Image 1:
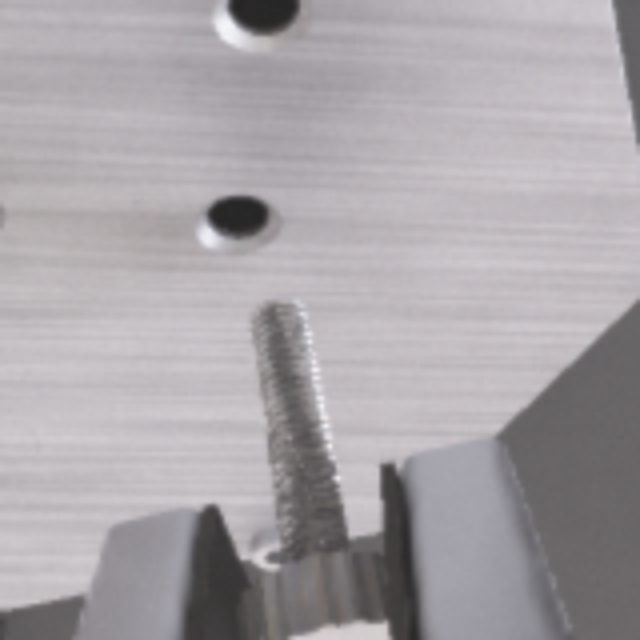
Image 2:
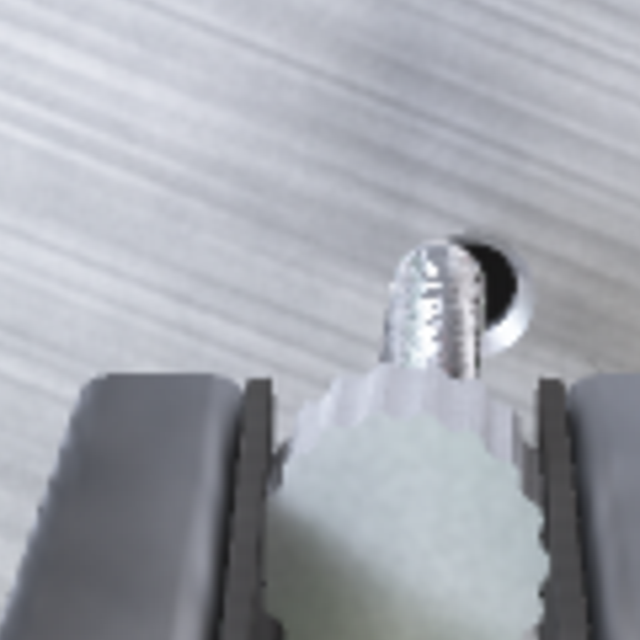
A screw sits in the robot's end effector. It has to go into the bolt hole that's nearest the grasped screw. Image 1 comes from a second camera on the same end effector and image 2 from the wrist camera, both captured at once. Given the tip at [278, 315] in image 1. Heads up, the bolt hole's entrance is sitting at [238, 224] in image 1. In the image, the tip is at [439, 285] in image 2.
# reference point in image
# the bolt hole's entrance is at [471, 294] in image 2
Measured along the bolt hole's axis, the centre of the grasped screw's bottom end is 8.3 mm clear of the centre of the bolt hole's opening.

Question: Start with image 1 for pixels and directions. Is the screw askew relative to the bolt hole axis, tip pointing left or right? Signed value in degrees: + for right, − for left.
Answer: -6

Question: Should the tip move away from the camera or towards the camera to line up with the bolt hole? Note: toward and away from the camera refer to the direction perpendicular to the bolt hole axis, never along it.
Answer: towards

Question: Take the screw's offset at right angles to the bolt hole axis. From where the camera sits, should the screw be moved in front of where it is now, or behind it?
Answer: in front

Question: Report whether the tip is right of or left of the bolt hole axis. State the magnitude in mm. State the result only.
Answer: 3.8 mm right

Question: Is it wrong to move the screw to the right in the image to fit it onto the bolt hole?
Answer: Yes

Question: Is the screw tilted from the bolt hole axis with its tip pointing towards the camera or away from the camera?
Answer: towards

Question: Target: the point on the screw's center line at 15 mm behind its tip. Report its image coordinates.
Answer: [301, 458]

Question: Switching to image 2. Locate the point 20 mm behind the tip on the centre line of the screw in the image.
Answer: [418, 435]

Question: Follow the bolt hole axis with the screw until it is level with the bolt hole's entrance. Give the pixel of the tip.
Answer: [435, 228]

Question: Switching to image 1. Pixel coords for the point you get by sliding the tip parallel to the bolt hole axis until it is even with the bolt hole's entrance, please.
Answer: [275, 248]

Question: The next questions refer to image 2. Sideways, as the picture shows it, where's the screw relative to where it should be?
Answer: Too far left

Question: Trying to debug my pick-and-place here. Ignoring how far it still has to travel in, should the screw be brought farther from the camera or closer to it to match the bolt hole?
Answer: Farther

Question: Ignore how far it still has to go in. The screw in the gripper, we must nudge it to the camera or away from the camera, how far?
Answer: Away from the camera, 5.0 mm.
